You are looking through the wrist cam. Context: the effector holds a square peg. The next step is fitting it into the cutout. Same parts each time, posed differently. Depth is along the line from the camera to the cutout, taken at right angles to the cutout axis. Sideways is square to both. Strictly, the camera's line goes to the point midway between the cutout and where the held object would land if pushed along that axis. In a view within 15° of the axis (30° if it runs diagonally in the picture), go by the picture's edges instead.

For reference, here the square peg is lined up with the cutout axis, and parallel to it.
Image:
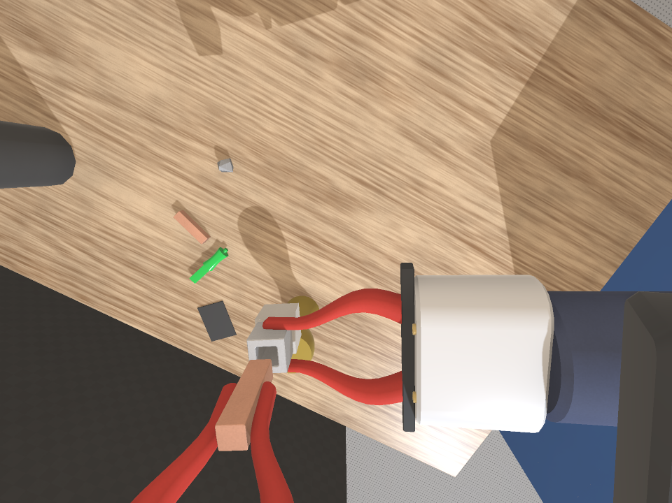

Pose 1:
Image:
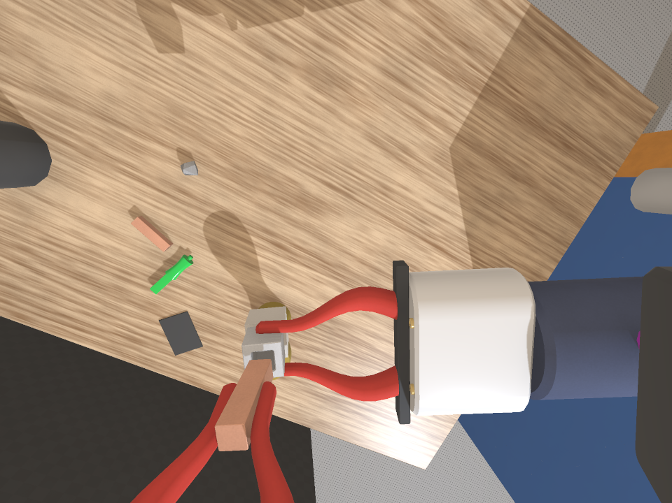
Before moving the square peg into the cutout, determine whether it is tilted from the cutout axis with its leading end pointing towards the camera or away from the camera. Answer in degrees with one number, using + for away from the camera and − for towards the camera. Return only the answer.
-3

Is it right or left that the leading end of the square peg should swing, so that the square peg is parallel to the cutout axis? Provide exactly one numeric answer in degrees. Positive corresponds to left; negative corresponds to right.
+8

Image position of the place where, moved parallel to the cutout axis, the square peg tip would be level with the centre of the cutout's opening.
[262, 361]

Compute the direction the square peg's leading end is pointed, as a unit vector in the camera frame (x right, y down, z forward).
[0.02, -0.20, 0.98]

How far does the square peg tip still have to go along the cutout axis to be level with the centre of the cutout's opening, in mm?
7 mm

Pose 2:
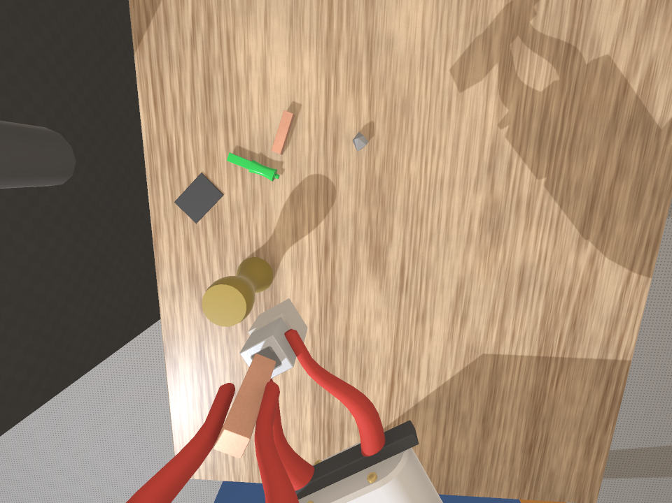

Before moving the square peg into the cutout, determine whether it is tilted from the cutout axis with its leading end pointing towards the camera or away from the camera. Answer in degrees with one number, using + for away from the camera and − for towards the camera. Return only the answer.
-6

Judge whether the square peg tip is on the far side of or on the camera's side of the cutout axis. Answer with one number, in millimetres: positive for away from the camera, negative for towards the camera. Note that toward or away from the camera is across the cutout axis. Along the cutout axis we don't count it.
+1

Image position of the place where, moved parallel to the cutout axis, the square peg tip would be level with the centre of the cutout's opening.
[263, 362]

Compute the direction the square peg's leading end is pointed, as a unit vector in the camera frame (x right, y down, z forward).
[0.03, -0.30, 0.95]

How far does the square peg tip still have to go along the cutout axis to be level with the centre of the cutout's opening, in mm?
3 mm
